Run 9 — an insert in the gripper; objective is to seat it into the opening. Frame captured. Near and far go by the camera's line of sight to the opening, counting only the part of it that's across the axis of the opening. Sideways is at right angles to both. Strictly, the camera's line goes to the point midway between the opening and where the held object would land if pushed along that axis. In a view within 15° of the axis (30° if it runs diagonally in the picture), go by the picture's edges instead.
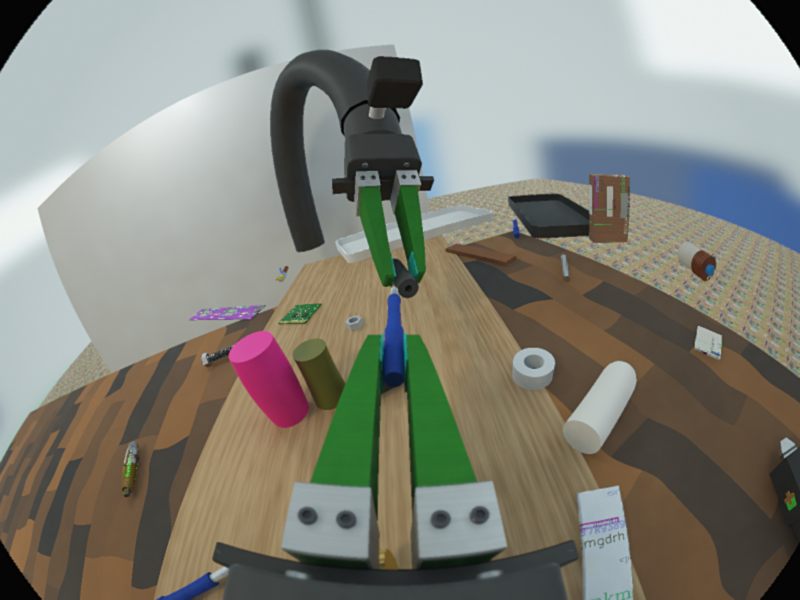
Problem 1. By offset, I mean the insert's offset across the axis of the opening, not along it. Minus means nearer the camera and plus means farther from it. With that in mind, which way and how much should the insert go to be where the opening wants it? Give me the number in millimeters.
+5 mm
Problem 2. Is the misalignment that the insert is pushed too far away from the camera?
No
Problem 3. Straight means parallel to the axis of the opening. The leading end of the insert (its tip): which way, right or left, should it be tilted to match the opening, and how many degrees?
Left, 10.4°
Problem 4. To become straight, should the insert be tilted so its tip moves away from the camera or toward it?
It should be tilted so its tip moves toward the camera.
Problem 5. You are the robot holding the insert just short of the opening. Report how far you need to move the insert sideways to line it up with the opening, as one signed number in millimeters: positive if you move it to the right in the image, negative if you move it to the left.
+8 mm
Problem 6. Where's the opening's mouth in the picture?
(408, 288)
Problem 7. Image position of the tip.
(394, 290)
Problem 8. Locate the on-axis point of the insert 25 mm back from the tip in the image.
(394, 307)
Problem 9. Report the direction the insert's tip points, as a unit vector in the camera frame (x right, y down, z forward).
[-0.02, -0.43, 0.90]
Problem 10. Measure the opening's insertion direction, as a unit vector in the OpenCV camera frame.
[-0.24, -0.45, 0.86]
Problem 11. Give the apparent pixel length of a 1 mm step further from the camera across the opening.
1.3
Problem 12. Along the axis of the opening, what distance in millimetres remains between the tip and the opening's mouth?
1 mm
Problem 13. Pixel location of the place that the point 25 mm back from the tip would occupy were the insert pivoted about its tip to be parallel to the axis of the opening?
(404, 308)
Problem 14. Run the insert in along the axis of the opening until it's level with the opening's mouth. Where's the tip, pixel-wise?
(393, 289)
